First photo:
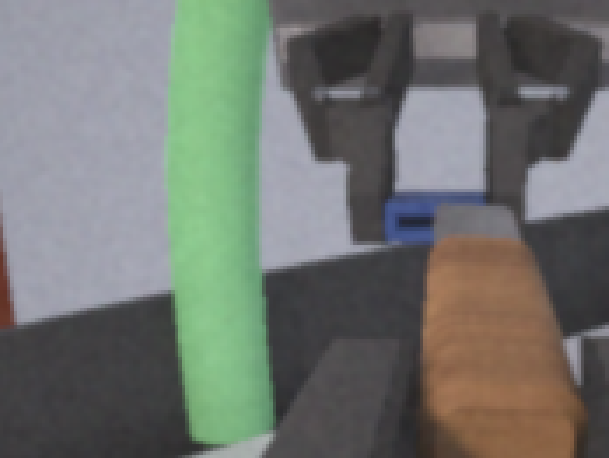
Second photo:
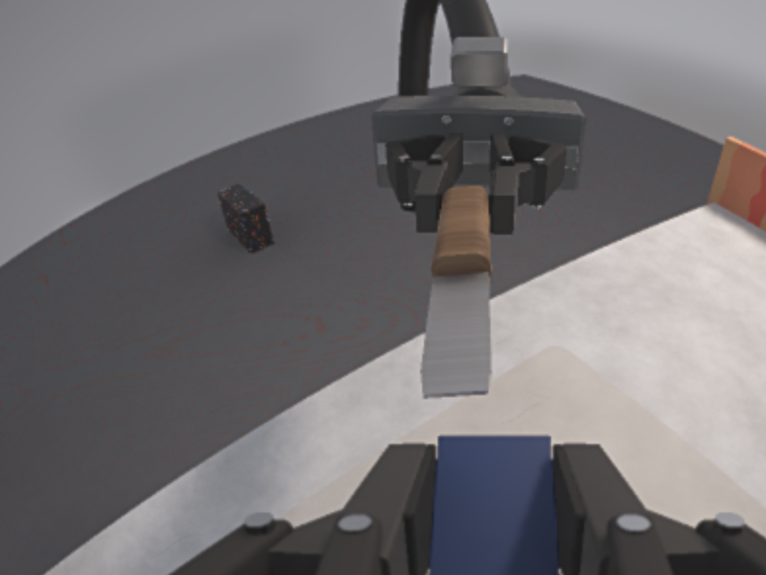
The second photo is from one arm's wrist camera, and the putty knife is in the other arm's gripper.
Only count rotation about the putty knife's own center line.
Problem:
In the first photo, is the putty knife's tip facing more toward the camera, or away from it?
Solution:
away
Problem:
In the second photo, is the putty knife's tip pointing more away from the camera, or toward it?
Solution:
toward
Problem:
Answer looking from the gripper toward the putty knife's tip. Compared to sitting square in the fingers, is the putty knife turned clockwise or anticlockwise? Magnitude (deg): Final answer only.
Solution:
clockwise, 5 deg
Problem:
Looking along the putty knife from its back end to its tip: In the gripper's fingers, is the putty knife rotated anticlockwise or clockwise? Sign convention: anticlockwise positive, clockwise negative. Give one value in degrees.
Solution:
-5
